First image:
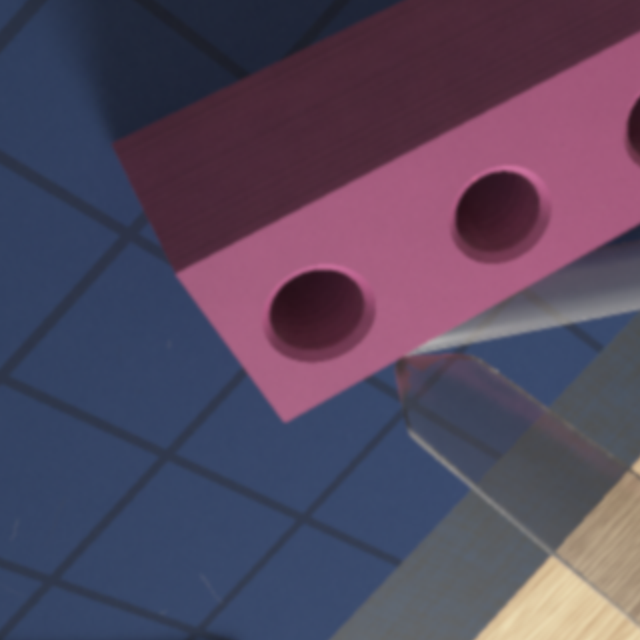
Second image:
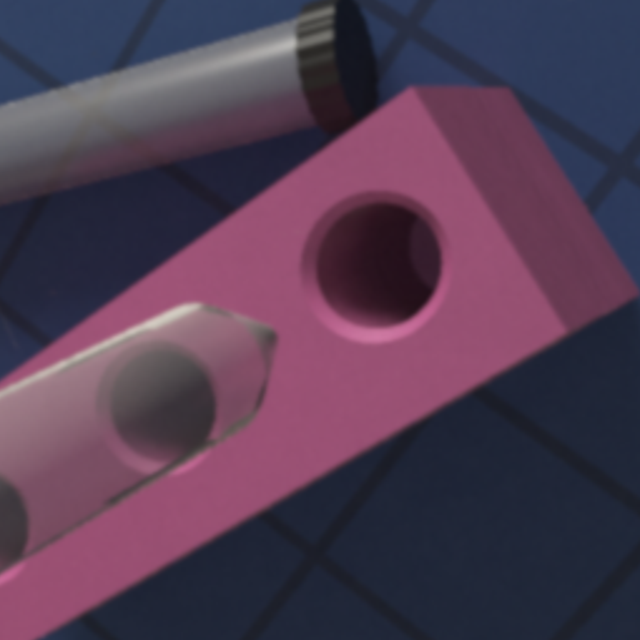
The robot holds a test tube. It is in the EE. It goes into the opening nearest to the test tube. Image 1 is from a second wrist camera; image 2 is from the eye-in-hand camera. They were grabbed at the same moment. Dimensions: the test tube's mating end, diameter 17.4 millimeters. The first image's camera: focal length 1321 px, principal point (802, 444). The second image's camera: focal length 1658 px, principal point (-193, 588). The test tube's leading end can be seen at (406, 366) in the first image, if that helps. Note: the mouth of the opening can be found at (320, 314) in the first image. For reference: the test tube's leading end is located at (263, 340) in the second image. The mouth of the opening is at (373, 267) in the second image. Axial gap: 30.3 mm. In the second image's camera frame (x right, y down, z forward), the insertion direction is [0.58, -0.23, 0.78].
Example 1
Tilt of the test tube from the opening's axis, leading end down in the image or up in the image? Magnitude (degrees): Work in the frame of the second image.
6 degrees up

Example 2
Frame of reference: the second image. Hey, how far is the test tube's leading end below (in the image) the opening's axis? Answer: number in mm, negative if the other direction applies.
+5.2

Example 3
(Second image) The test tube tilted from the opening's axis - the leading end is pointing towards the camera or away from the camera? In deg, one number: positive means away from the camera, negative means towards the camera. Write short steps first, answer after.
Leading end at (263, 340)
50 mm back along its center line: (45, 456)
If it were straight, that would be at (94, 394)
The difference has a component of 68.4 px away from the camera
At about 8.2 px/mm, that's 68.4 / 8.2 = 8.3 mm
Its back end leans asin(8.3 / 50) = 10° that way, so its leading end points towards the camera
So: -10

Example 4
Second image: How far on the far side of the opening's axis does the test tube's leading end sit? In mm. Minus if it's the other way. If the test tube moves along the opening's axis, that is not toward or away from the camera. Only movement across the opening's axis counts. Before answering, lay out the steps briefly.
The second image: leading end at (263, 340), opening at (373, 267)
The first image: leading end at (406, 366), opening at (320, 314)
Let g be the gap along the axis, d the offset away from the second image's camera, and s the offset downward in the second image
s ≈ 5.2 mm
In the second image it looks 15.2 mm out along the axis: 0.3 g + 0.95 d - 0.03 s = 15.2
In the first image it looks 14.6 mm out along the axis: 0.57 g + 0.22 d - 0.79 s = 14.6
Solving: g = 30.3 mm, d = 6.6 mm
So: +6.6
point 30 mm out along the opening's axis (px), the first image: (373, 399)
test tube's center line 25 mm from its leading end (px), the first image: (480, 424)
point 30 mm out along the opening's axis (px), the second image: (301, 286)
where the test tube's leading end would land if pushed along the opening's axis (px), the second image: (338, 315)
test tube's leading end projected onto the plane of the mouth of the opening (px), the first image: (350, 282)

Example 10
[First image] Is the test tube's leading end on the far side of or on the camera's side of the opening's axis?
camera's side

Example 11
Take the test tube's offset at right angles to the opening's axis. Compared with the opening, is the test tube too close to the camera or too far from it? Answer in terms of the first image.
Too close
